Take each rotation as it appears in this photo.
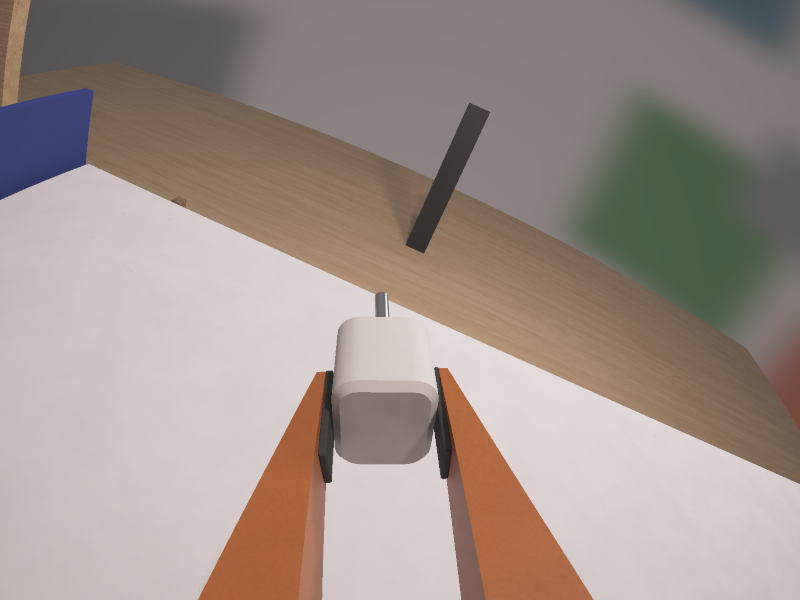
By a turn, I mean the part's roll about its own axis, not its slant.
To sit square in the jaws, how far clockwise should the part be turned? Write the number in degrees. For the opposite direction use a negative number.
-3
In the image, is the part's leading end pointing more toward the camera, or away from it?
Away
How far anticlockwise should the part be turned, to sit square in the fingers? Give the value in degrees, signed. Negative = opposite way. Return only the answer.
3
